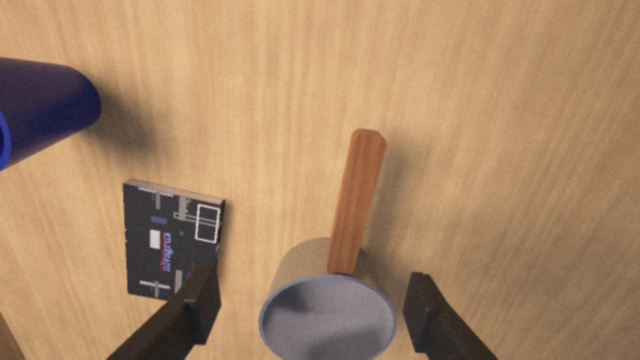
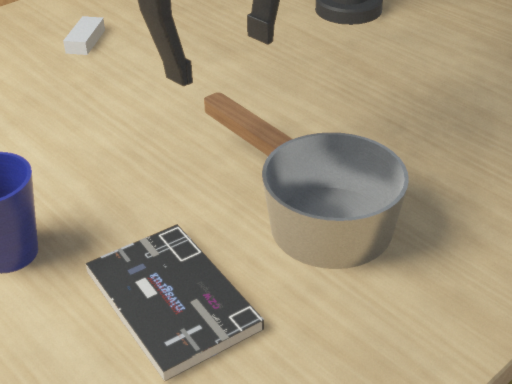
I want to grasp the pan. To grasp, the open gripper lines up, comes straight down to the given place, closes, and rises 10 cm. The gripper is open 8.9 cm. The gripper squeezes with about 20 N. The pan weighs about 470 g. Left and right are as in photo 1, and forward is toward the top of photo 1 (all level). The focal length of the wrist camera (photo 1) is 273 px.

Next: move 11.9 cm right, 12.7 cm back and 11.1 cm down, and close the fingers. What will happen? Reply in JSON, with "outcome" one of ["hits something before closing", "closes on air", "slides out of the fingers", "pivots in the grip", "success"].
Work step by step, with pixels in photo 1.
Open fingertips: [390, 296] and [476, 300]
Their height above the table: 2.0 cm
Way in: a finger hits the pan at [395, 326].
Answer: {"outcome": "hits something before closing"}

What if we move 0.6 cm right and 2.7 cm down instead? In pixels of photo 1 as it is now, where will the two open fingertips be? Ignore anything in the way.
[246, 248] and [403, 254]

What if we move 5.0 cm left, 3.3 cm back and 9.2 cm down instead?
[203, 231] and [310, 235]

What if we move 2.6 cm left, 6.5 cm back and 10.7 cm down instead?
[241, 250] and [337, 254]

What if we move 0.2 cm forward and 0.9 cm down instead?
[225, 269] and [401, 275]

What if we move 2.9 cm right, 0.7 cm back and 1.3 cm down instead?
[283, 277] and [451, 283]

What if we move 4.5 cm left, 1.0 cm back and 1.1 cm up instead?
[114, 320] and [311, 327]

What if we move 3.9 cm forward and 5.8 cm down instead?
[242, 164] and [388, 170]
